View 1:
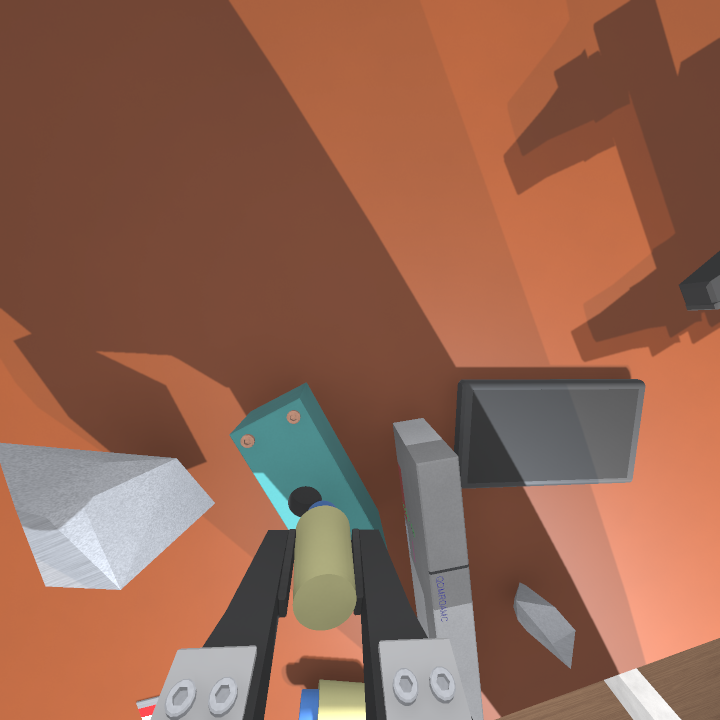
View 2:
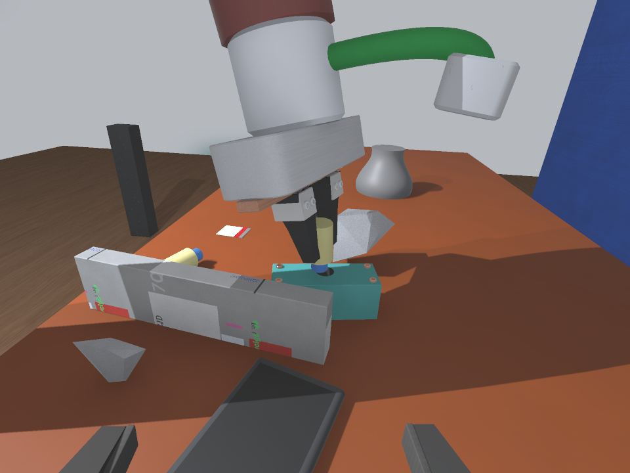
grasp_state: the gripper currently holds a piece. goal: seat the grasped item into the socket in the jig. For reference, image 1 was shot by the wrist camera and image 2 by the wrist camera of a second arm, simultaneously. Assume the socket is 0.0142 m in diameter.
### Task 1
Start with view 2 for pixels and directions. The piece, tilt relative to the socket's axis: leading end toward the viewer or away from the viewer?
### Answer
away

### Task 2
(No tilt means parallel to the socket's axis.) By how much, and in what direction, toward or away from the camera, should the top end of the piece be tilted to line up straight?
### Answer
3° away from the camera

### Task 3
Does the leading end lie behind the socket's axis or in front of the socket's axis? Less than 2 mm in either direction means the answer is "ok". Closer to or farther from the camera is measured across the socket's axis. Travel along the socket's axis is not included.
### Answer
in front

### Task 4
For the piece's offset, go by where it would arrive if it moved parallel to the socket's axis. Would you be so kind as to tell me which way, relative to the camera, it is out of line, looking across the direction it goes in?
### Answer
Toward the camera

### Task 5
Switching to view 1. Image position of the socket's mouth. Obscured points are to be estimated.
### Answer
(305, 502)

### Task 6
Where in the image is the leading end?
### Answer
(322, 514)

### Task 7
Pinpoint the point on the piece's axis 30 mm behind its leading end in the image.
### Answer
(324, 577)

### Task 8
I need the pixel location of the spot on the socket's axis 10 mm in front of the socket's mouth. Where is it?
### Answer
(302, 517)

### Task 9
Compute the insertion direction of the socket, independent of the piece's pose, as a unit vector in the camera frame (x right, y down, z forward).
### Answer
[-0.09, -0.13, 0.99]

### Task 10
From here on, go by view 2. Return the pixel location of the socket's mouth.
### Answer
(324, 271)

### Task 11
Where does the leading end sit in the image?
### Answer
(319, 268)

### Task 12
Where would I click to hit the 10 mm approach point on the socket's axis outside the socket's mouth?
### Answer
(325, 260)

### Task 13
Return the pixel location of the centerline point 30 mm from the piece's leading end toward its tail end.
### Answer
(320, 233)

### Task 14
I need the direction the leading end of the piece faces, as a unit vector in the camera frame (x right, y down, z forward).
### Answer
[-0.01, 0.88, 0.48]

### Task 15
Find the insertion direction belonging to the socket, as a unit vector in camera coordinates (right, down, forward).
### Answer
[-0.04, 0.90, 0.43]

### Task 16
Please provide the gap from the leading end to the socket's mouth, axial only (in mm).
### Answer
6.1 mm

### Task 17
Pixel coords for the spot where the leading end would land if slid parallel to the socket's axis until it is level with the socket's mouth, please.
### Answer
(319, 275)

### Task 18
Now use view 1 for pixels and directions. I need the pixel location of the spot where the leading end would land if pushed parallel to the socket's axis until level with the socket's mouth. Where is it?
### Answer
(322, 505)

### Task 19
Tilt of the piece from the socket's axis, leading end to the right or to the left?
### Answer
left

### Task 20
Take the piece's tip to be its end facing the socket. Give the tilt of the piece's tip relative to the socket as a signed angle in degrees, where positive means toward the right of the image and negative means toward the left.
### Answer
-3°
